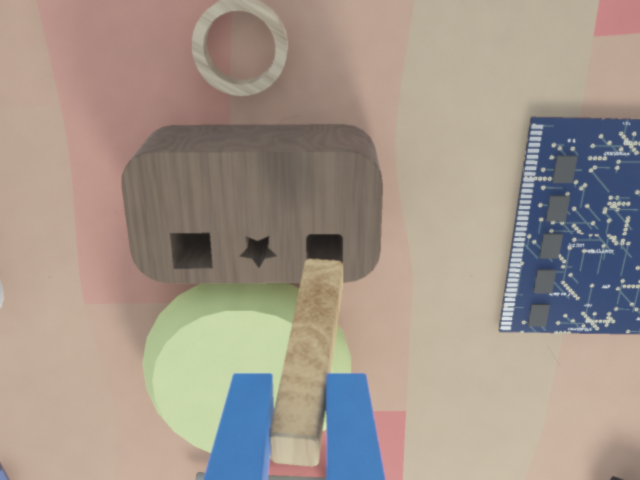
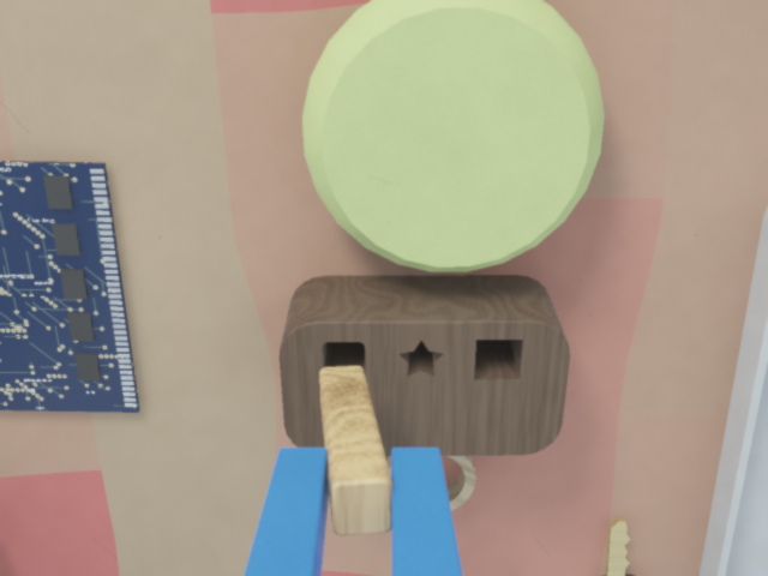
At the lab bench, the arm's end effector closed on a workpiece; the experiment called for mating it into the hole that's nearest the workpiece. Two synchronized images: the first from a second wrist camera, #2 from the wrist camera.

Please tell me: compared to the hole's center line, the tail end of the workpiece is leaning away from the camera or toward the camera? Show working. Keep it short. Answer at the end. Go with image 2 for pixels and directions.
Leading end at [342, 386]
50 mm back along its center line: [357, 479]
If it were straight, that would be at [329, 527]
The difference has a component of 44.5 px toward the camera
At about 3.99 px/mm, that's 44.5 / 3.99 = 11.2 mm
Its tail end leans asin(11.2 / 50) = 13° that way, so its leading end points away from the camera
Answer: toward
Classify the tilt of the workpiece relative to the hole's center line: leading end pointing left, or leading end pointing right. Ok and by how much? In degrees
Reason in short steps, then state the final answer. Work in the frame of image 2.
Leading end at [342, 386]
50 mm back along its center line: [357, 479]
If it were straight, that would be at [329, 527]
The difference has a component of 23.7 px right
At about 5.14 px/mm, that's 23.7 / 5.14 = 4.6 mm
Its tail end leans asin(4.6 / 50) = 5° that way, so its leading end points left
Answer: left, 5°
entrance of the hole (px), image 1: [324, 250]
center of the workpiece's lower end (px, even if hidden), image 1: [324, 273]
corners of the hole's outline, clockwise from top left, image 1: [305, 233], [343, 233], [342, 266], [306, 266]
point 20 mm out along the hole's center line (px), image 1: [324, 281]
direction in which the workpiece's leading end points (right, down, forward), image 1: [0.12, -0.60, 0.79]
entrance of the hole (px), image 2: [344, 360]
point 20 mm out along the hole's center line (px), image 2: [340, 403]
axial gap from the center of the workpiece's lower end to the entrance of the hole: 13.6 mm
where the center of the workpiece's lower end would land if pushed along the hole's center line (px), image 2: [344, 358]
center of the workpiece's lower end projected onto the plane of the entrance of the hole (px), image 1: [324, 252]
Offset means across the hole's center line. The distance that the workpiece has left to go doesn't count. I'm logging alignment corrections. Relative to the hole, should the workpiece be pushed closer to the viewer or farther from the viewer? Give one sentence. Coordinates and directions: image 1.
It should be pushed closer to the viewer.
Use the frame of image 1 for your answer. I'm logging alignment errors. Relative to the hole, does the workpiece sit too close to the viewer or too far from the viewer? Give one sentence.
It sits too far from the viewer.
